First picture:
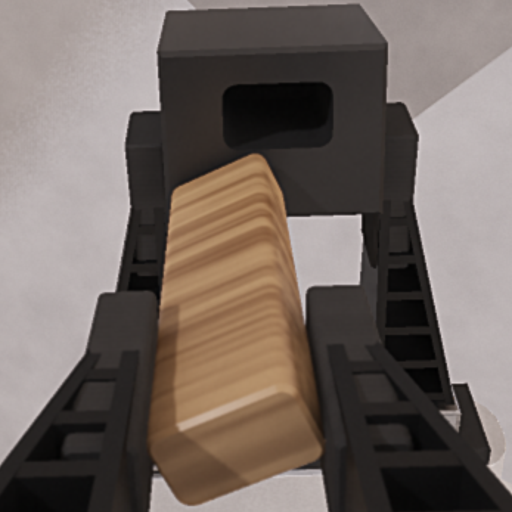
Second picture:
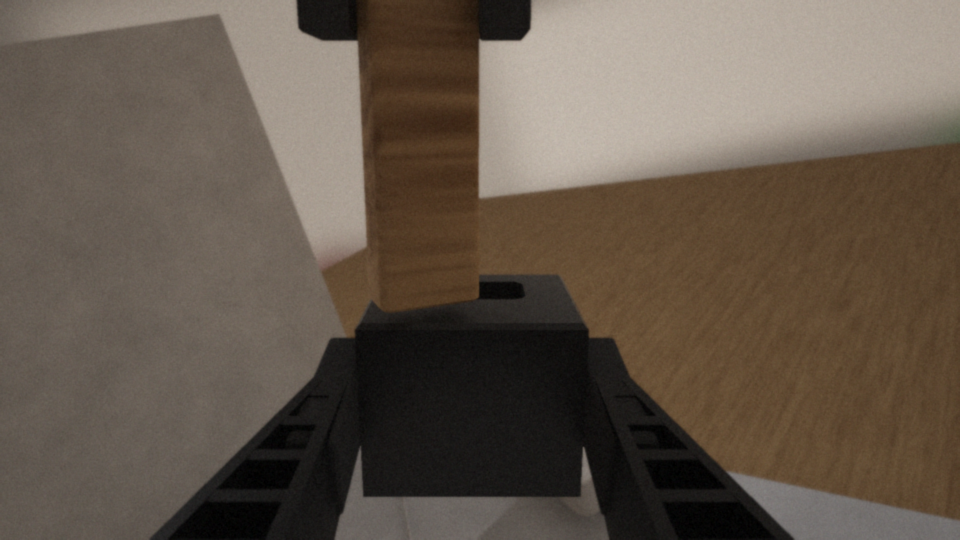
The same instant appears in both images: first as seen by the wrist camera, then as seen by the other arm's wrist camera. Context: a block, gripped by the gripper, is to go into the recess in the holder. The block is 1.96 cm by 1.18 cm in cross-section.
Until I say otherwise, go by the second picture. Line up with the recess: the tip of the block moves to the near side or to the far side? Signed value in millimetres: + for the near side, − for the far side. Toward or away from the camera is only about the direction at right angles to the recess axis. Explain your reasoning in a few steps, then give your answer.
The second picture: leading end at (423, 299), recess at (475, 289)
The first picture: leading end at (227, 195), recess at (277, 116)
Let g be the gap along the axis, d the offset away from the second picture's camera, and s the offset to the right in the second picture
s ≈ -10.7 mm
In the second picture it looks -1.8 mm out along the axis: 0.96 g + 0.29 d + 0.01 s = -1.8
In the first picture it looks 13.0 mm out along the axis: 0.33 g - 0.93 d + 0.13 s = 13.0
Solving: g = 2.6 mm, d = -14.5 mm
So: -14.5
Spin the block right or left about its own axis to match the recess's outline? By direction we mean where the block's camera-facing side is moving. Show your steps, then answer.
Across its leading end, its midline runs from (377, 305) to (467, 293)
Matched to the recess, that would run from (376, 299) to (471, 299)
So it's rolled about 24° right
So: left
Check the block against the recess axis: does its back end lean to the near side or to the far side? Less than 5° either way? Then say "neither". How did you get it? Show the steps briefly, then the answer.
Leading end at (423, 299)
50 mm back along its center line: (418, 24)
If it were straight, that would be at (418, 24)
The difference has a component of 0.0 px to the far side
At about 0.8 px/mm, that's 0.0 / 0.8 = 0.0 mm
Its back end leans asin(0.0 / 50) = 0° that way
So: neither
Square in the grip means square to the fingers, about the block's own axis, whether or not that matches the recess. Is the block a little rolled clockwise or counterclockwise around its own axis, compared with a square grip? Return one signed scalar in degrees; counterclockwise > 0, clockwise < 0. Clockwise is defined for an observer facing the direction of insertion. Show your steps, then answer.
Across its leading end, its midline runs from (377, 305) to (467, 293)
Square in the fingers, that would run from (376, 299) to (471, 299)
So it's rolled about 24° counterclockwise
So: 24
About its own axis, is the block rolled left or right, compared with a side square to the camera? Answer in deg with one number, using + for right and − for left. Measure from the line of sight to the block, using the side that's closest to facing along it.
19
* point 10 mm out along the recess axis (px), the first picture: (281, 134)
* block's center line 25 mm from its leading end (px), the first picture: (229, 255)
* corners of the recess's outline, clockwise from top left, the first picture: (221, 85), (333, 81), (332, 147), (223, 150)
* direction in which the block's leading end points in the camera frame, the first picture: [0.01, -0.35, 0.94]
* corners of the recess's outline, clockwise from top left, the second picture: (429, 281), (521, 281), (526, 299), (425, 299)
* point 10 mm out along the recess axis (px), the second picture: (475, 245)
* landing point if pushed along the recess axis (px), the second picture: (424, 312)
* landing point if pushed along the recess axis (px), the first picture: (227, 189)
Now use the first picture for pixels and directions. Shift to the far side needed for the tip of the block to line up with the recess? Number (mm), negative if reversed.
-14.0
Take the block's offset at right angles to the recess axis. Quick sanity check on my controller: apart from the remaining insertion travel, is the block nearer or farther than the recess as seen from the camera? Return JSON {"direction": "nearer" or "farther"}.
{"direction": "farther"}
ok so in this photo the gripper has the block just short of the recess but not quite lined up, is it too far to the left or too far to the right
too far to the left
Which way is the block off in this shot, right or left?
It's off to the left.
